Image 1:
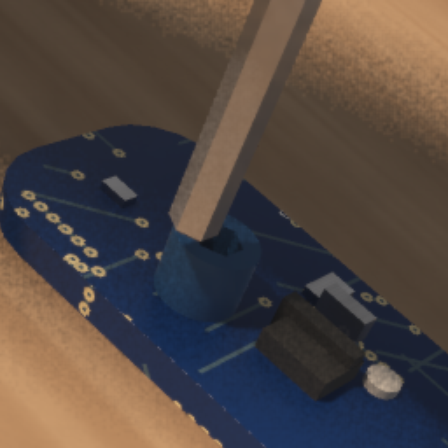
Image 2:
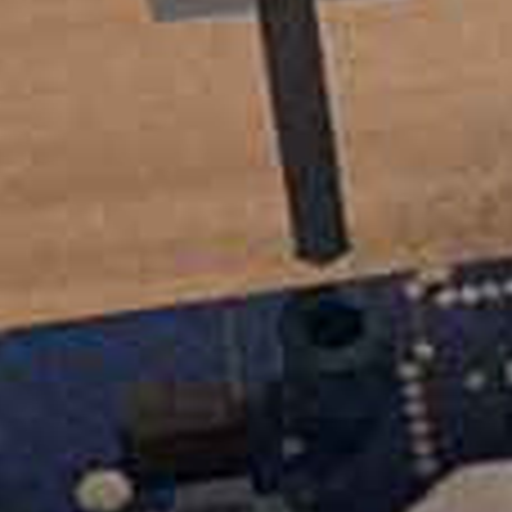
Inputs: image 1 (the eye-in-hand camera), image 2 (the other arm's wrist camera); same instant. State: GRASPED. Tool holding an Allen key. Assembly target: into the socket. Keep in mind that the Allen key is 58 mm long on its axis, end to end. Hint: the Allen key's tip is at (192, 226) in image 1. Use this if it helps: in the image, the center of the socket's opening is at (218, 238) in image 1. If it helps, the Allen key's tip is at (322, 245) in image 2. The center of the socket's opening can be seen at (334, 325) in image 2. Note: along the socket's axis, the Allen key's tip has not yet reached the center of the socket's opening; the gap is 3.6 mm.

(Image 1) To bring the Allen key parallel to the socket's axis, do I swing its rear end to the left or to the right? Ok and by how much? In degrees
1.1 degrees left

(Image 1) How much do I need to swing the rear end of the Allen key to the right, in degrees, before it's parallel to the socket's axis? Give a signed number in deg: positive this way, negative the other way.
-1.1

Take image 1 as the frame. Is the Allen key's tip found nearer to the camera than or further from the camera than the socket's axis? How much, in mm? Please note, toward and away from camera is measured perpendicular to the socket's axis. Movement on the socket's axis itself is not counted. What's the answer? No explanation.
5 mm nearer

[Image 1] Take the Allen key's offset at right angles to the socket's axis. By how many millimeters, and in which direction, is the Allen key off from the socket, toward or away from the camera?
5 mm toward the camera

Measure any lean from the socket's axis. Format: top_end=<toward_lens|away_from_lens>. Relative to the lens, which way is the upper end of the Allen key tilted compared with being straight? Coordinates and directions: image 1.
top_end=away_from_lens

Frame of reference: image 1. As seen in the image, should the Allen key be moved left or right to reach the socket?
Right
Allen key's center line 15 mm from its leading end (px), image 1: (247, 95)
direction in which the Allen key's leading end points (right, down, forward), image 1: [-0.36, 0.63, 0.69]
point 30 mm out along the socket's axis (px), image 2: (299, 97)
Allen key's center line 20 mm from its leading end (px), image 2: (300, 101)
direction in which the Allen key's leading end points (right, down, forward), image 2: [-0.02, 0.59, 0.80]
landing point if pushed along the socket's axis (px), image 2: (325, 270)
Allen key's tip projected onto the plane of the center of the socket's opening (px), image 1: (181, 254)
